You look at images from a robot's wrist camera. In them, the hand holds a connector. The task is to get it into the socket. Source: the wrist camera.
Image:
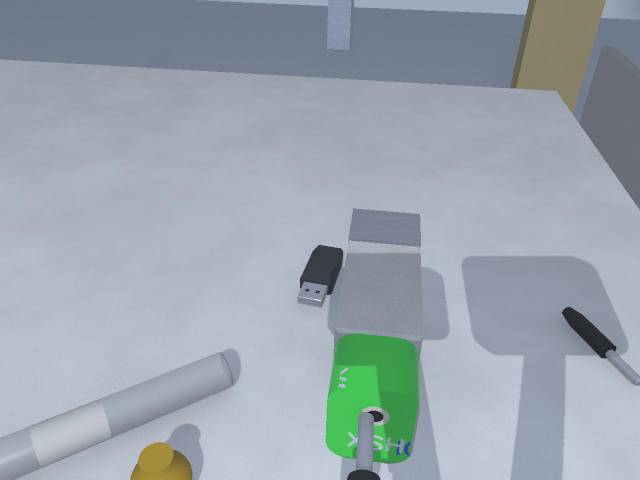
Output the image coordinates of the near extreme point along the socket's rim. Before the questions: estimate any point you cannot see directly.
(375, 410)
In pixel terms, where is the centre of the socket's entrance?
(374, 416)
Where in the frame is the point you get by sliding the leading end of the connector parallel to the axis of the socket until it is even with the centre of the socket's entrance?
(366, 415)
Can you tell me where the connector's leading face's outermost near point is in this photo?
(366, 412)
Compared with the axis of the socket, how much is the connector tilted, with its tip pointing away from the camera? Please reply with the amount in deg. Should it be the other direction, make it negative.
0
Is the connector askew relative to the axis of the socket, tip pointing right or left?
left
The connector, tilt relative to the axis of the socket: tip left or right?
left
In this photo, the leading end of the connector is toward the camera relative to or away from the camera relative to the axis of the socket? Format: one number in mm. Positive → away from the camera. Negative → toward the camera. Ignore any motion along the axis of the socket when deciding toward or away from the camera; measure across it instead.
-0.1
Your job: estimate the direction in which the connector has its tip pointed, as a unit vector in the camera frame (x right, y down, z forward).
[0.10, -0.56, 0.82]
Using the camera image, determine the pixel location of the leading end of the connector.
(366, 415)
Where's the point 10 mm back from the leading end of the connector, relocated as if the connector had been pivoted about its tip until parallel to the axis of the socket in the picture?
(363, 449)
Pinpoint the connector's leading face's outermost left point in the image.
(360, 415)
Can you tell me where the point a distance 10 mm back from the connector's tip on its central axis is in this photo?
(365, 449)
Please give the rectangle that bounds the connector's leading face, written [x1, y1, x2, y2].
[360, 412, 371, 419]
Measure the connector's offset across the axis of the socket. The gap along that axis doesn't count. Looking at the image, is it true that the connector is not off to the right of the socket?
Yes
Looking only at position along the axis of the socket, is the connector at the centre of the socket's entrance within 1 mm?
yes
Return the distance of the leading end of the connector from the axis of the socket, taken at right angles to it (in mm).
2.2 mm
